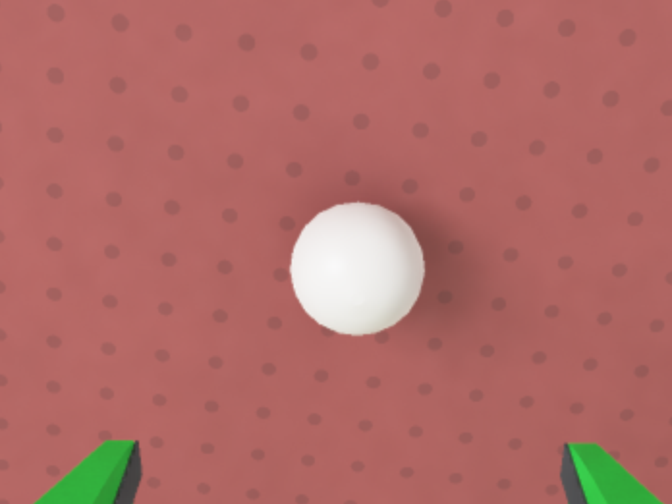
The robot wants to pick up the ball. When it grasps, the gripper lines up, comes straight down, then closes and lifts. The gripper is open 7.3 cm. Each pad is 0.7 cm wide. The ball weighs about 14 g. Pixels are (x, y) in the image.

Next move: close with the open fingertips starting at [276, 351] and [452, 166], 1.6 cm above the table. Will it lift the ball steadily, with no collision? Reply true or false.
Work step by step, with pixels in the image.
Way in: clear.
The fingers overlap it by 2.0 cm from their tips.
Width at the pads: 3.5 cm
Once gripped, the pads press on it head-on.
Weight: about 14 g
Center of mass: [357, 268], 0.0 cm horizontally from the middle of where it's gripped
The pads can hold that.
Answer: true
